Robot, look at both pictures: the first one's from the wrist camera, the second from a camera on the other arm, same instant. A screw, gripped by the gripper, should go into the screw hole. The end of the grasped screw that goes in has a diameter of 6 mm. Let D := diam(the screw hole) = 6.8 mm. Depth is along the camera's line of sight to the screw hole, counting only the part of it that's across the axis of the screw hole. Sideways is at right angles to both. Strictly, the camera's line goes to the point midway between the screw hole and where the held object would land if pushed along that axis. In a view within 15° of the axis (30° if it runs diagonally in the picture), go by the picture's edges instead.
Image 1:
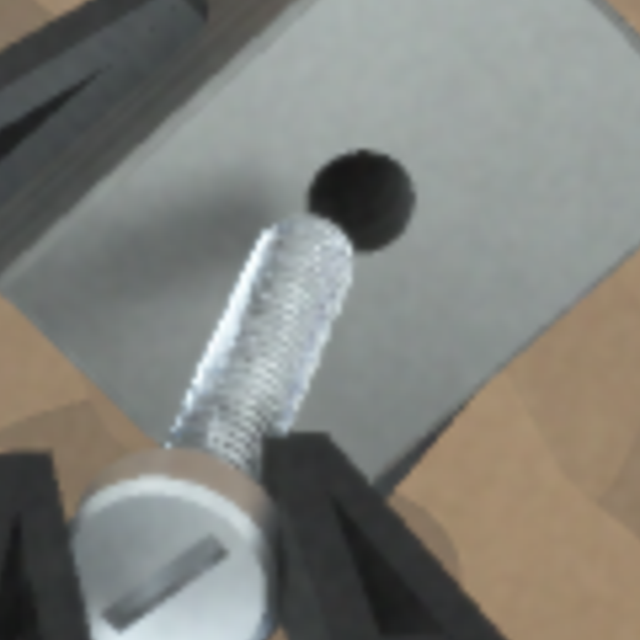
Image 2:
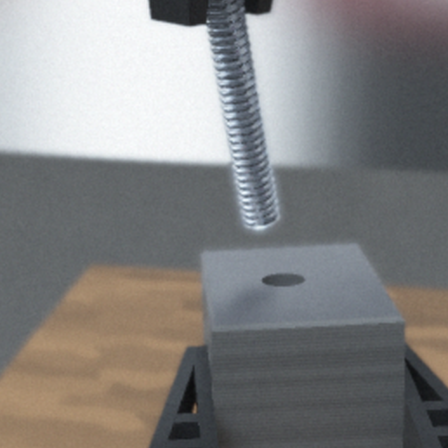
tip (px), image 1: [306, 257]
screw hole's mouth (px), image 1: [360, 202]
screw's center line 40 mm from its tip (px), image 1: [171, 566]
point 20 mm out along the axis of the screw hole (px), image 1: [420, 307]
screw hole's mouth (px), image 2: [283, 279]
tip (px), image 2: [261, 220]
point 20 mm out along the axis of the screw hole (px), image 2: [281, 153]
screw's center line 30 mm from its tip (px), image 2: [228, 35]
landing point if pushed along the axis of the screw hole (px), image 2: [262, 288]
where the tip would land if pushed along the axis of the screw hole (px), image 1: [279, 203]
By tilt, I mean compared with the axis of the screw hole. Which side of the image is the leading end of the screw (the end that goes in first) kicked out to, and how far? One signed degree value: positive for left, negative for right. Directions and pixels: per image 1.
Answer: -19°
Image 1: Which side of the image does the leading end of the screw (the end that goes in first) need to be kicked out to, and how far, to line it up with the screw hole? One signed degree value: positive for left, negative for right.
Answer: 19°
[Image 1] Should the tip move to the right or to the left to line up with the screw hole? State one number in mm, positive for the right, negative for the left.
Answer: 4.4
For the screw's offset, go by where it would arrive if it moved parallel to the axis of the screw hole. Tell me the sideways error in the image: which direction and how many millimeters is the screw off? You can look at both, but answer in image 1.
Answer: Left, 4.4 mm
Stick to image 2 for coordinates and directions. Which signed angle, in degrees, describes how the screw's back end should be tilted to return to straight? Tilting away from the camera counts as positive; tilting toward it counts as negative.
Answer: +18°
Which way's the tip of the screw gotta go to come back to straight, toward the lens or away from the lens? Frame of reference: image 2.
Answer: Toward
